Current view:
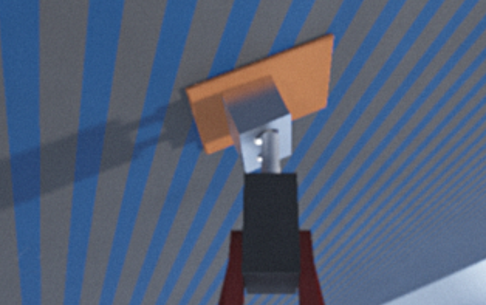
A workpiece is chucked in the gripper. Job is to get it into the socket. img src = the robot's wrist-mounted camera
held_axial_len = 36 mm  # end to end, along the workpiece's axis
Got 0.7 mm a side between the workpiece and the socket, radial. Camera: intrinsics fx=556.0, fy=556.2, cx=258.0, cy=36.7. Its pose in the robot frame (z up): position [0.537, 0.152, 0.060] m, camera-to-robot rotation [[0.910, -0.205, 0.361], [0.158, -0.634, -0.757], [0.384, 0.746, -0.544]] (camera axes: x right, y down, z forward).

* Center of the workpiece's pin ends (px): [270, 145]

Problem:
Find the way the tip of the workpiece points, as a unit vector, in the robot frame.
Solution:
[0.38, 0.10, -0.92]
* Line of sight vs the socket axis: 67°
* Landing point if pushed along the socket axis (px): [268, 141]
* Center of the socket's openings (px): [267, 145]

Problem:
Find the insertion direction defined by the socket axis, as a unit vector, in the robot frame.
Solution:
[0.00, 0.00, -1.00]

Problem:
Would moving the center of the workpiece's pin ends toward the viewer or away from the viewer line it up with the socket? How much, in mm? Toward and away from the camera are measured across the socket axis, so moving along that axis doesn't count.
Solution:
2 mm away

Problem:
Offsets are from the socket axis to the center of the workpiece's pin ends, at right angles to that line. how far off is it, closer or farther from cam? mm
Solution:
closer, 2 mm
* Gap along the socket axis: 1 mm

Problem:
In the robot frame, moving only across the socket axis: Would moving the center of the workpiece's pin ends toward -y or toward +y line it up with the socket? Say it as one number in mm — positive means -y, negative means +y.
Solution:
2
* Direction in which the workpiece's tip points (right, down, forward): [0.00, -0.83, 0.56]

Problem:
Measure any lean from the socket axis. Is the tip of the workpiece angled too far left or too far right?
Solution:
Too far right
